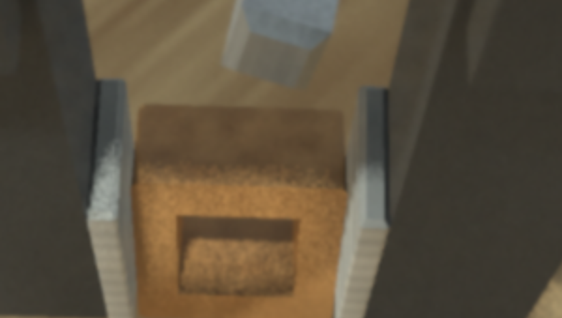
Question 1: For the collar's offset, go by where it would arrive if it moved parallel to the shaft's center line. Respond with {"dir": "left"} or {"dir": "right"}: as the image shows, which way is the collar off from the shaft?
{"dir": "left"}
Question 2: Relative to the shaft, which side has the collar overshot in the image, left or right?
Left
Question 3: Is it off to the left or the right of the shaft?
left
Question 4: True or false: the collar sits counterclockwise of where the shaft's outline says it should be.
True.
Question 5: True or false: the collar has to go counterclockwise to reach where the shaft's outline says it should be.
False.
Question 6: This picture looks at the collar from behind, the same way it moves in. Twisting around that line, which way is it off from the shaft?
Counterclockwise.
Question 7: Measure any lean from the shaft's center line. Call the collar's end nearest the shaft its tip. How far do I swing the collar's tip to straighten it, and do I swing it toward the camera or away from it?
9°, toward the camera
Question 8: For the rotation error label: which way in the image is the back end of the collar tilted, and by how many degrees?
Right, 8°
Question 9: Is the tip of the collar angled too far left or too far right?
Too far left
